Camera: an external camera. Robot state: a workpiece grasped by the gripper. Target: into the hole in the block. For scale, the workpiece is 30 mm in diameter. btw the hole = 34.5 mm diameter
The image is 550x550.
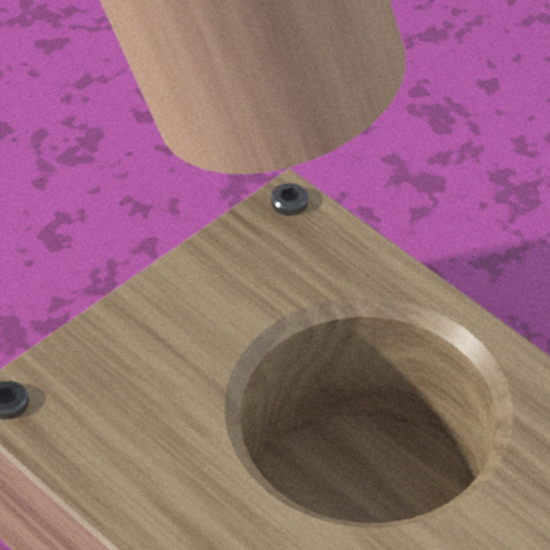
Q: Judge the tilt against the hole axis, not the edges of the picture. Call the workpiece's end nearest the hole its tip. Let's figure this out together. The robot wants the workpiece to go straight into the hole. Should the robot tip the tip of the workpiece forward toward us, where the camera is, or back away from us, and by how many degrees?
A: Back away from us, 4 degrees.
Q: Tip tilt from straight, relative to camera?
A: 4° toward the camera.
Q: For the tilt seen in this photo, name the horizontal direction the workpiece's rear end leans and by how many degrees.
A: Left, 17°
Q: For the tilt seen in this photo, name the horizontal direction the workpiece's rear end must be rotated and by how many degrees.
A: Right, 17°
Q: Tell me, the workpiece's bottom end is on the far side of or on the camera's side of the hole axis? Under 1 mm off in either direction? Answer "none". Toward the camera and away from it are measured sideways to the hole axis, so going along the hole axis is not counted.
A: Far side
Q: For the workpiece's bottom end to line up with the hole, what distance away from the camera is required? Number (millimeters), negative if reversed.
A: -12.8
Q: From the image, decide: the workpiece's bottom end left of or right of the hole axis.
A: Left
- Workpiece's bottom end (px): (280, 85)
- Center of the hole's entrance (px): (369, 406)
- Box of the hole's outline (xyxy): [240, 308, 497, 513]
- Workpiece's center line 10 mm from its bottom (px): (254, 15)
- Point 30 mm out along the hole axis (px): (380, 254)
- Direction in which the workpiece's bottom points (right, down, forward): [0.22, 0.64, 0.74]
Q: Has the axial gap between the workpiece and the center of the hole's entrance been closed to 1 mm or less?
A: No
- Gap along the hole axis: 44.2 mm
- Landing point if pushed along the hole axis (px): (281, 329)
